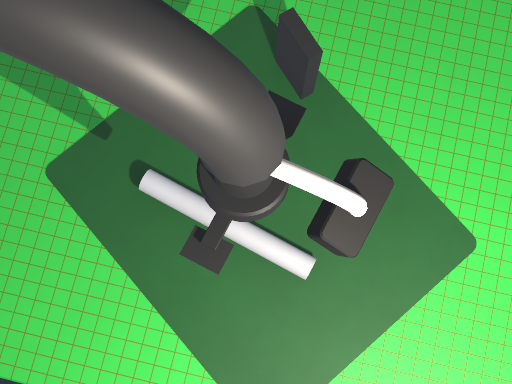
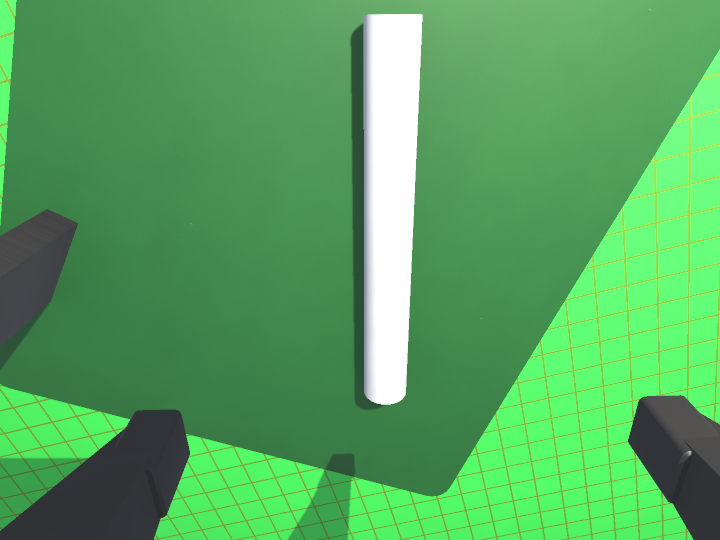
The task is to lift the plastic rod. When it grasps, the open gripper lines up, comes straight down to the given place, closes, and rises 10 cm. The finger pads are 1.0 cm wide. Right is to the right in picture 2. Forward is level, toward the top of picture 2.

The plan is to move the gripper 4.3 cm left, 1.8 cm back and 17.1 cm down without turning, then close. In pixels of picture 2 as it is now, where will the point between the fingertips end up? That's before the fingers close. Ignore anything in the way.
(294, 227)

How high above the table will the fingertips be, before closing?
1.0 cm

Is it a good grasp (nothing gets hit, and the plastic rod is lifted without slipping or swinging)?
No

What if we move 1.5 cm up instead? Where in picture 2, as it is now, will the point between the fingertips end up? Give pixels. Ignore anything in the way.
(418, 484)

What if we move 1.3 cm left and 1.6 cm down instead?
(350, 379)

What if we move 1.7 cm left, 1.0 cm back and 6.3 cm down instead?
(339, 315)

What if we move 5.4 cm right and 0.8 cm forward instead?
(670, 392)

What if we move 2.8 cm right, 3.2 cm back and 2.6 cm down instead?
(491, 446)

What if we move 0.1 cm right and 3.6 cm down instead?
(398, 334)

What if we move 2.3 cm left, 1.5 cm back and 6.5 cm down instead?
(320, 326)

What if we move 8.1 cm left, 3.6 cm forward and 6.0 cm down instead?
(112, 186)
